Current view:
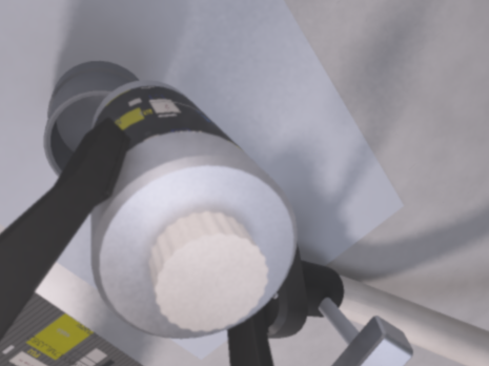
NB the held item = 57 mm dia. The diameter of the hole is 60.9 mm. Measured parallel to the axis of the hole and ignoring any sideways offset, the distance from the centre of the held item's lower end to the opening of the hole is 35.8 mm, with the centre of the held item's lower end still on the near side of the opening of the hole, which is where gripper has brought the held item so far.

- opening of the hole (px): (104, 146)
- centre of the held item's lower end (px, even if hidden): (148, 136)
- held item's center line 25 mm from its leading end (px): (154, 150)
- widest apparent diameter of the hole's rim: 106 px
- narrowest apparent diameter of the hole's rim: 95 px
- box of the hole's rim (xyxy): [50, 96, 155, 191]
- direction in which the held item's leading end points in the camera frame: [-0.28, -0.42, 0.86]
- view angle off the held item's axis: 16 degrees
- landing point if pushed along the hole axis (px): (142, 115)

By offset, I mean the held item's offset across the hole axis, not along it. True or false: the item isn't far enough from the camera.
True

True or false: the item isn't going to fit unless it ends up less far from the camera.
False

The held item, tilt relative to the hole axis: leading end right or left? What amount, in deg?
1 degree left

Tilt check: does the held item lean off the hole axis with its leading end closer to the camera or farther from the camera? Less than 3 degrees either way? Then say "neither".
farther
